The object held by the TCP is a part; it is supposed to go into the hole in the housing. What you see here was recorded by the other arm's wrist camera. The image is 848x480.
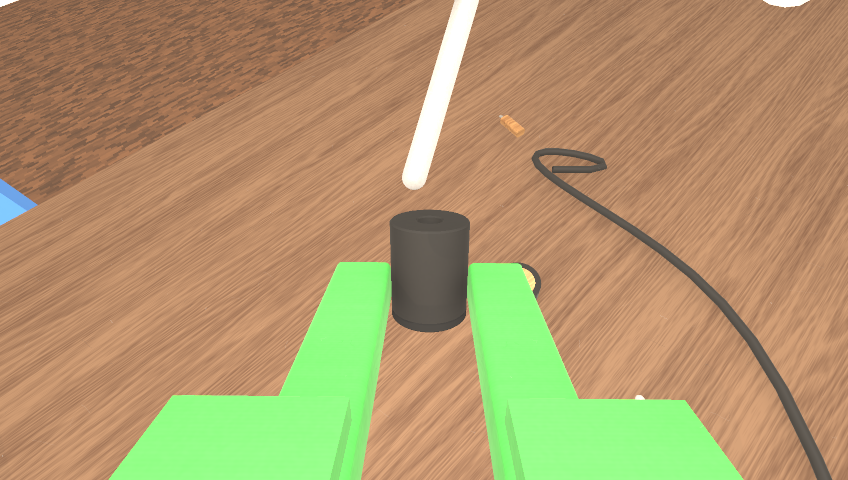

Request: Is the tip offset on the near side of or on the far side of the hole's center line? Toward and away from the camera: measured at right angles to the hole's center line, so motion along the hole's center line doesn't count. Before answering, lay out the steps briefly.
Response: Tip at (410, 188), hole at (429, 219)
Gap along the axis ≈ 6.5 mm
Pushed straight in, it lands at (411, 215)
Its miss has a component of 3.9 px to the far side
Scale that way ≈ 1.19 px/mm
Offset = 3.9 / 1.19 = 3.3 mm
Answer: far side
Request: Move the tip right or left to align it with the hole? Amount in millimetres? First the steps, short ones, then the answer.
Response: Tip at (410, 188), hole at (429, 219)
Gap along the axis ≈ 6.5 mm
Pushed straight in, it lands at (411, 215)
Its miss has a component of 18.8 px left
Scale that way ≈ 4.25 px/mm
Offset = 18.8 / 4.25 = 4.4 mm
Answer: right, 4.4 mm
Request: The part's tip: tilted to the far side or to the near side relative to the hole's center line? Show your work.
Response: If it were straight, the part would be seen about 78° from end-on
It's seen about 102° from end-on
Its tail end leans 102 - 78 = 24° to the far side, so its tip points to the near side
Answer: near side
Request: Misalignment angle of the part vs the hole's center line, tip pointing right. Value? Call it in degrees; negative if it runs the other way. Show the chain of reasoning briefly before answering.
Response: Tip at (410, 188)
30 mm back along its center line: (445, 71)
If it were straight, that would be at (409, 46)
The difference has a component of 37.3 px right
At about 4.46 px/mm, that's 37.3 / 4.46 = 8.4 mm
Its tail end leans asin(8.4 / 30) = 16° that way, so its tip points left
Answer: -16
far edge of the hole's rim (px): (429, 216)
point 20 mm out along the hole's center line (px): (430, 130)
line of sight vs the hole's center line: 74°
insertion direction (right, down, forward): [-0.01, 0.94, 0.33]
